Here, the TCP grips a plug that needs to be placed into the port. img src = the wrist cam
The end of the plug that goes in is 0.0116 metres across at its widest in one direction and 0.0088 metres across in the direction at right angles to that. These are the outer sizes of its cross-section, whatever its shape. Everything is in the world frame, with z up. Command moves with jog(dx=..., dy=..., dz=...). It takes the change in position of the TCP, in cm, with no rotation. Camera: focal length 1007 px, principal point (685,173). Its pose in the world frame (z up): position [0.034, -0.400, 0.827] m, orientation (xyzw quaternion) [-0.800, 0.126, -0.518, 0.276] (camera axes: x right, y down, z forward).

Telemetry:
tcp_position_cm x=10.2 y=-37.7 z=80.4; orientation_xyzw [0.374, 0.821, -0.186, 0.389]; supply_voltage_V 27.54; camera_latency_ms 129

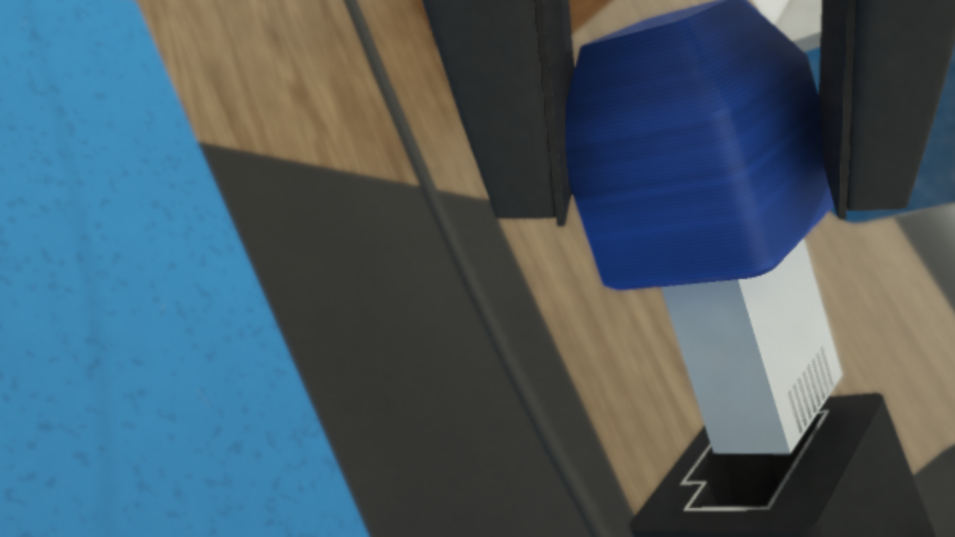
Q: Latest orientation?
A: [0.374, 0.821, -0.186, 0.389]
